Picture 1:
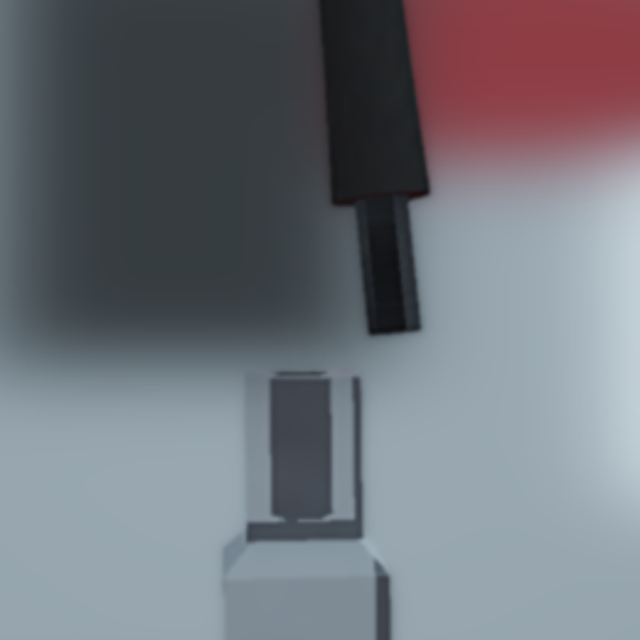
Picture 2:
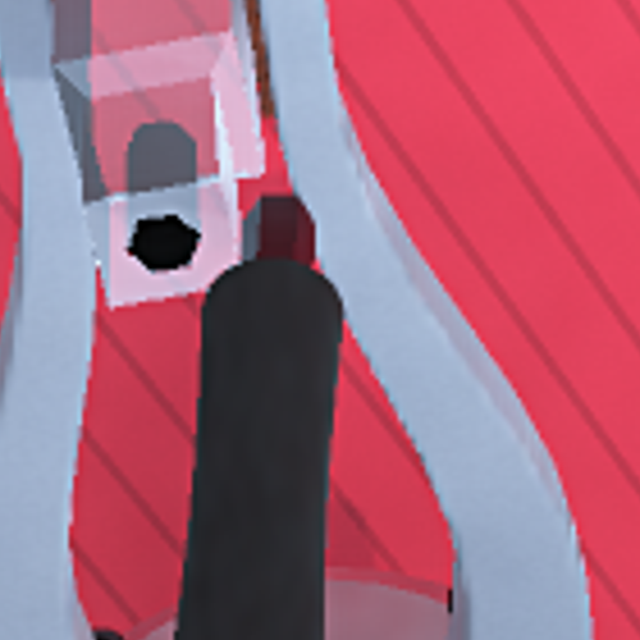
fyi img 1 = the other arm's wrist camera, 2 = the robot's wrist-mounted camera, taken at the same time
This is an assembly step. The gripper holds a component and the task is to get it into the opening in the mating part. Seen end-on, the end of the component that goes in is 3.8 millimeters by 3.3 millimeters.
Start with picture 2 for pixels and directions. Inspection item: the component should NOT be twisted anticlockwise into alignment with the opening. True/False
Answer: False
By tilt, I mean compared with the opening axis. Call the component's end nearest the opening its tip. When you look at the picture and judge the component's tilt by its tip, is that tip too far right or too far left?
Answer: The tip is too far right.
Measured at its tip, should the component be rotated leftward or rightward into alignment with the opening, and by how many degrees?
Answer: Leftward, 5°
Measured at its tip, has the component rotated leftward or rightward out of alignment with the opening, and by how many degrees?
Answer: Rightward, 5°
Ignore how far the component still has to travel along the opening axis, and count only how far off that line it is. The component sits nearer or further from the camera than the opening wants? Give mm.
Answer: Nearer, 2.5 mm.
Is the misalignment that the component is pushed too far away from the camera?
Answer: No
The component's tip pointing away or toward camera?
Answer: away
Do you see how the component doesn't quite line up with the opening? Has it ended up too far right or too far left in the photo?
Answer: It's ended up too far right.
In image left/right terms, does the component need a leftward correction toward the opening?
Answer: Yes
